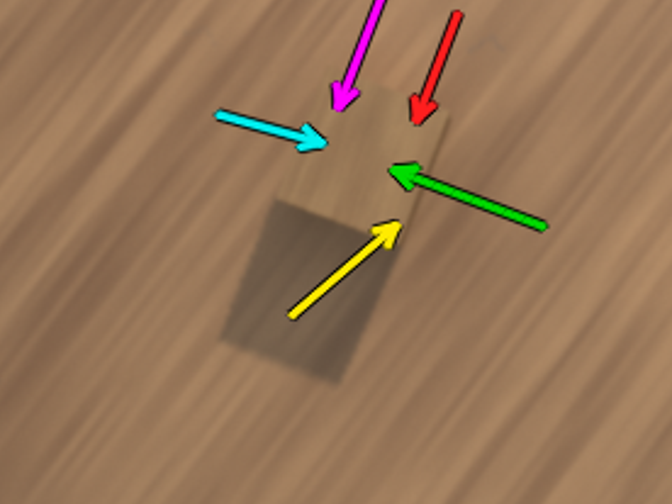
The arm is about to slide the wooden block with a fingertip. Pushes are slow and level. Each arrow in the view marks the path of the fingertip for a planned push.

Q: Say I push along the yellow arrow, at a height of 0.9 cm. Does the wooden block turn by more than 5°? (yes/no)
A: yes
